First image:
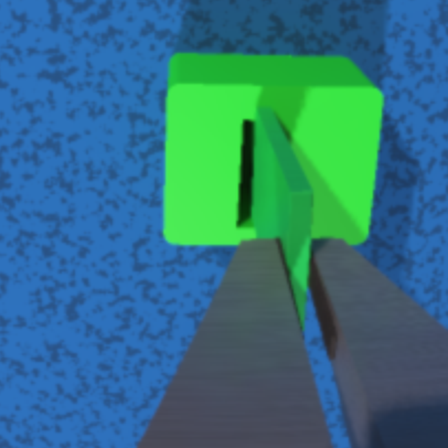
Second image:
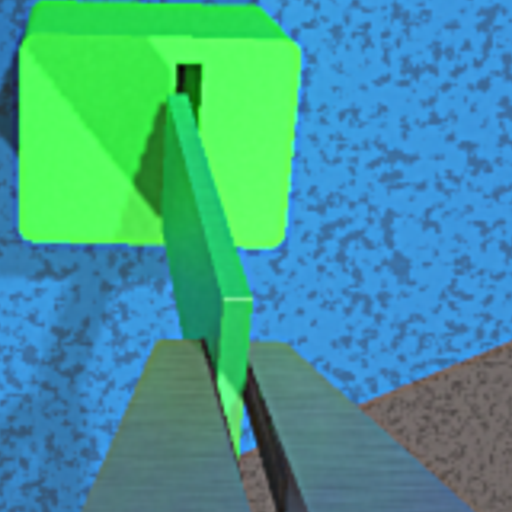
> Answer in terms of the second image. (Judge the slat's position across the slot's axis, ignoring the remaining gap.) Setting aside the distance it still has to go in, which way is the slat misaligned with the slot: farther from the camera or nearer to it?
Farther

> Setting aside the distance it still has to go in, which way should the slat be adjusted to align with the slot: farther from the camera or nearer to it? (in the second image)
Nearer

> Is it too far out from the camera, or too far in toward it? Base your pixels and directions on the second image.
Too far out from the camera, 3.8 mm.

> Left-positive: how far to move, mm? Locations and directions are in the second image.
-4.1 mm

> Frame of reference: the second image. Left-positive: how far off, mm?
4.1 mm

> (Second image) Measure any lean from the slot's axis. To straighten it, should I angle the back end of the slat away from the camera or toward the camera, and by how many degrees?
Toward the camera, 5 degrees

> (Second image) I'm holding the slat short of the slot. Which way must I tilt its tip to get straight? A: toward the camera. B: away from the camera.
B

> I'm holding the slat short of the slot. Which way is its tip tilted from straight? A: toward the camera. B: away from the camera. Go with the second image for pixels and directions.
A
